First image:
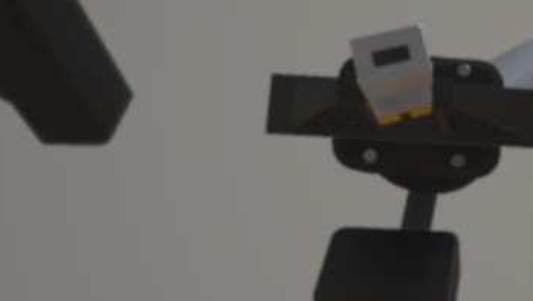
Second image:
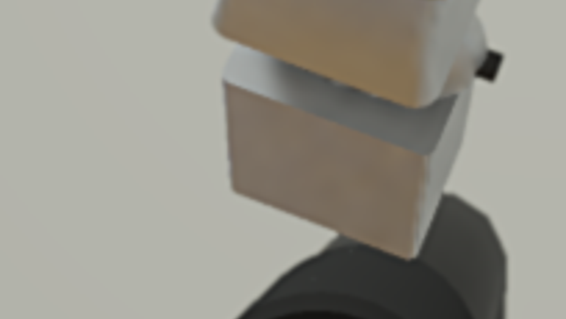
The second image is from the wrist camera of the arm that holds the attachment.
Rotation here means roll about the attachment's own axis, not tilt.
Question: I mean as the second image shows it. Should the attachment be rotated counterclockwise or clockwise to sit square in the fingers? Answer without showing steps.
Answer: counterclockwise

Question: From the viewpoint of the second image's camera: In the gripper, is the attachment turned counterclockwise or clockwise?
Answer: clockwise

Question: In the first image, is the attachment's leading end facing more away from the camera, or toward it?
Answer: toward

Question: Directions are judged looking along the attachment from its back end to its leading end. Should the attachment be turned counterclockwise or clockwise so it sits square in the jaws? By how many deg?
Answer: counterclockwise, 18 deg

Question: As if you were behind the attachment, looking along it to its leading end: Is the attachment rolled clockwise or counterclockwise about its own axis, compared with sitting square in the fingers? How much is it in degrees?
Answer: clockwise, 18 deg
